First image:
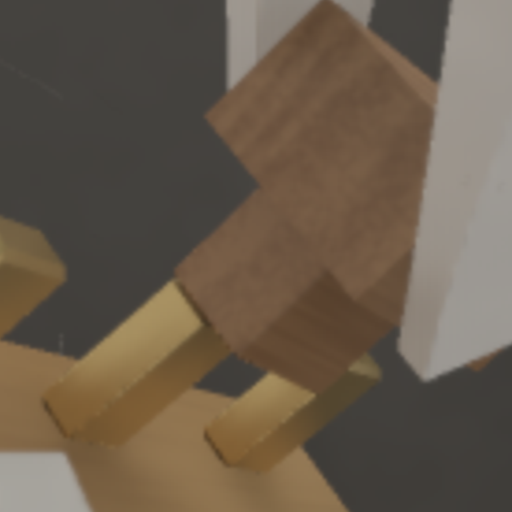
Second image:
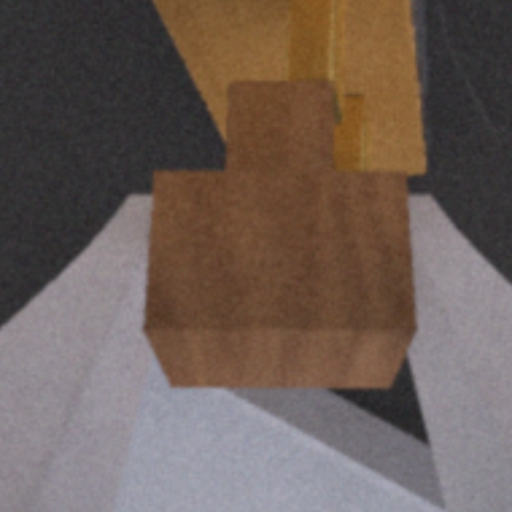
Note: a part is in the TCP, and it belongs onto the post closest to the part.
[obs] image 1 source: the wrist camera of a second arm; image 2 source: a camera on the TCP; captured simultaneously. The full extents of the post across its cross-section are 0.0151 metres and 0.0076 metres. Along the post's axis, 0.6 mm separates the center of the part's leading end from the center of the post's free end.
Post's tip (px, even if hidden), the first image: [216, 304]
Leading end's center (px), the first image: [246, 334]
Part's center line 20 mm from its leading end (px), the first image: [357, 229]
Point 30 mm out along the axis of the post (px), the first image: [390, 154]
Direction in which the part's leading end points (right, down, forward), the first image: [-0.67, 0.70, 0.26]
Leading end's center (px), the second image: [280, 115]
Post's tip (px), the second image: [314, 108]
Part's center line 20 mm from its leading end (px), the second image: [280, 234]
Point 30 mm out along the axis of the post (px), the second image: [306, 295]
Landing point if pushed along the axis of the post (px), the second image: [280, 111]
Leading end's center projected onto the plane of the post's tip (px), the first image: [243, 337]
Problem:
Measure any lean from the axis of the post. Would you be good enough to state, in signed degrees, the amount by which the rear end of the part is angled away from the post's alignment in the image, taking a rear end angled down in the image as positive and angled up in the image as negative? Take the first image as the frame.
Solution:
-2.9°
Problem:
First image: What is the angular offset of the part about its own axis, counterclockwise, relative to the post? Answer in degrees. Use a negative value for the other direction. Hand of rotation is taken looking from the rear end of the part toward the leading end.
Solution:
-9.5
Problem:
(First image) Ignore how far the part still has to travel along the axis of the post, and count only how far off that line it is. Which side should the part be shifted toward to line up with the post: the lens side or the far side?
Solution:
the far side
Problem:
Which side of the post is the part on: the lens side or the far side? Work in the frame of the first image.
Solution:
the lens side
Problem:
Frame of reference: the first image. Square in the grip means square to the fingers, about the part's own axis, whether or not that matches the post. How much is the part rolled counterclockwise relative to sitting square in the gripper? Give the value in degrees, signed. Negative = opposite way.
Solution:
0.0
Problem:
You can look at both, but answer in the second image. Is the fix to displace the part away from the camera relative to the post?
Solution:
No
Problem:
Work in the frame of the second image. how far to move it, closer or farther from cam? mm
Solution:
closer, 2 mm
